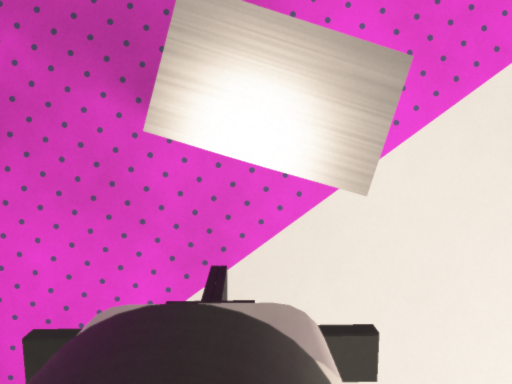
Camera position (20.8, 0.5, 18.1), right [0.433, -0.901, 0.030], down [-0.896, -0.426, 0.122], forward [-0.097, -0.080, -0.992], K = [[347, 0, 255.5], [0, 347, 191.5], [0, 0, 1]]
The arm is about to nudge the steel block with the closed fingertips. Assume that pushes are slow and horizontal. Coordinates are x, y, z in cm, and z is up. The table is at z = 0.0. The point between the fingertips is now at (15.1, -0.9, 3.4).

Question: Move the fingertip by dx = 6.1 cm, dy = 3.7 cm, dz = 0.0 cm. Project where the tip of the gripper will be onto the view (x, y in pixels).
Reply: (200, 116)

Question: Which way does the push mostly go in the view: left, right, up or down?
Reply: up

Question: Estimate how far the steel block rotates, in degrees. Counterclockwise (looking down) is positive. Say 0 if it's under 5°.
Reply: -27

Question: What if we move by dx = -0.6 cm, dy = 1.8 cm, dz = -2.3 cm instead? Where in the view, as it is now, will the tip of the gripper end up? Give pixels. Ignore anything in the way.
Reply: (186, 259)

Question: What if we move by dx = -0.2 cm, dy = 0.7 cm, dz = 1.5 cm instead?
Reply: (198, 293)

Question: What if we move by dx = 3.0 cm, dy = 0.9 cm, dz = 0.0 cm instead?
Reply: (228, 212)

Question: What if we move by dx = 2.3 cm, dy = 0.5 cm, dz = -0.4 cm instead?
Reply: (232, 228)
